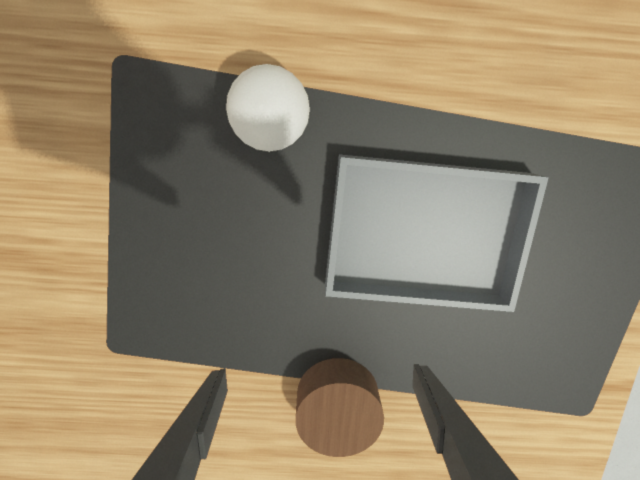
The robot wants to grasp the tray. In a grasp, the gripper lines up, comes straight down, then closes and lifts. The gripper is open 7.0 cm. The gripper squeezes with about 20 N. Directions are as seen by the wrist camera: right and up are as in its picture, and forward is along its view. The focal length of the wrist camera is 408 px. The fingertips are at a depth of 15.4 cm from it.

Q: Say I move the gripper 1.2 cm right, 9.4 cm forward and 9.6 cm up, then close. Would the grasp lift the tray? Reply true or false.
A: false

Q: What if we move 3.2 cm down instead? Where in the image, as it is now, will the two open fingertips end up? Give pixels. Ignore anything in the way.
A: (227, 464) and (412, 459)
